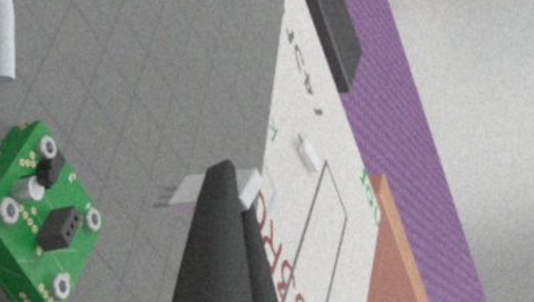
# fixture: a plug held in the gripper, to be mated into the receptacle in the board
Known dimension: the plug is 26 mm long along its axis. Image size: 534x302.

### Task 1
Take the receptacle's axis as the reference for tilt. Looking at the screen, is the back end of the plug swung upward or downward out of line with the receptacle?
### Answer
downward
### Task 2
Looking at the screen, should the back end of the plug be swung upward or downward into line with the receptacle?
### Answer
upward
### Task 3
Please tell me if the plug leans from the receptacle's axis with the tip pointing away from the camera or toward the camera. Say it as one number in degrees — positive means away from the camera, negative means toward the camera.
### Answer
15
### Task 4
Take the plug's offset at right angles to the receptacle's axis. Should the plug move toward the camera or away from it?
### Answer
away
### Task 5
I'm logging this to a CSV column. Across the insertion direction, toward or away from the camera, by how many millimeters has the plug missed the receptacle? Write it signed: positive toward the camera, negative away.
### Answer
3.7
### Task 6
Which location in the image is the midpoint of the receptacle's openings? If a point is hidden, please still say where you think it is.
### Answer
(72, 225)
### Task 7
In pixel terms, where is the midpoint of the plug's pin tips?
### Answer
(159, 197)
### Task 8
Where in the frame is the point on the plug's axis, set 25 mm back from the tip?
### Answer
(248, 189)
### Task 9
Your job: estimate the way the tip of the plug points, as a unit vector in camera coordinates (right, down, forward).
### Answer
[-0.76, 0.18, 0.62]
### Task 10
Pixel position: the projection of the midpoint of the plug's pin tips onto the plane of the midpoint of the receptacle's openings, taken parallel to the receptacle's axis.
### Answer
(61, 216)
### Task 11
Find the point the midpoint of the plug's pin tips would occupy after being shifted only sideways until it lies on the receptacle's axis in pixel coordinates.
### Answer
(169, 207)
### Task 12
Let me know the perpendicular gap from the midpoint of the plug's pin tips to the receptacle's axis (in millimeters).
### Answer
4.5 mm
